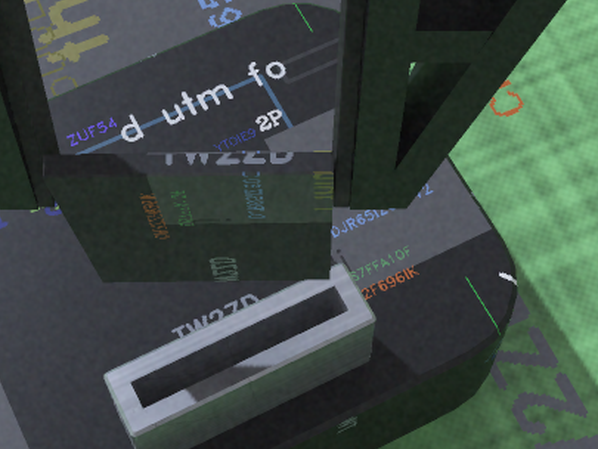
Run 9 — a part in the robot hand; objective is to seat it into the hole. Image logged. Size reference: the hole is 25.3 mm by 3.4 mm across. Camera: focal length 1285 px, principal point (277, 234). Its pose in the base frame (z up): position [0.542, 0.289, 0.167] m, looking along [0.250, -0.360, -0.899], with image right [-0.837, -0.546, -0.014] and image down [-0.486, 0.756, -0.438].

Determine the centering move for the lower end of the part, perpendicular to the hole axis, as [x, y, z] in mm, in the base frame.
[-4.5, 2.7, 0.0]
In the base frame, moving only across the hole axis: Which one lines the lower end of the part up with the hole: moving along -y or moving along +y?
+y
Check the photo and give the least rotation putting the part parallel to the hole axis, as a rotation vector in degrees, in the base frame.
[7, 4, 0]
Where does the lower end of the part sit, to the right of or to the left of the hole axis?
left
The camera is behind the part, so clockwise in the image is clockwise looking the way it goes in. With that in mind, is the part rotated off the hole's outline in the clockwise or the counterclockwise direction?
It's rotated off in the clockwise direction.
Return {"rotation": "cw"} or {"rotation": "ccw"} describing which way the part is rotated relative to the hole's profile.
{"rotation": "cw"}
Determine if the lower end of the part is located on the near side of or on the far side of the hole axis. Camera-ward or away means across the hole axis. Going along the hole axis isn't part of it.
far side
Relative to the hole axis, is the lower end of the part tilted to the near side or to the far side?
far side
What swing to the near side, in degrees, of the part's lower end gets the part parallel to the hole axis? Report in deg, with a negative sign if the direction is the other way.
7.9
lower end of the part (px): (216, 272)
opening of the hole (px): (240, 345)
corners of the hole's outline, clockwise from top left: (130, 382), (334, 285), (348, 310), (143, 408)
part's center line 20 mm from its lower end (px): (200, 210)
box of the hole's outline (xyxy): [130, 285, 348, 408]
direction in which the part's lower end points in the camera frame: [0.03, 0.31, 0.95]
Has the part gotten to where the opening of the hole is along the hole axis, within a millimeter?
no
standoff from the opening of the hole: 9.5 mm
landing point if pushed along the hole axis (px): (221, 307)
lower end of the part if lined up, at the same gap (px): (237, 313)
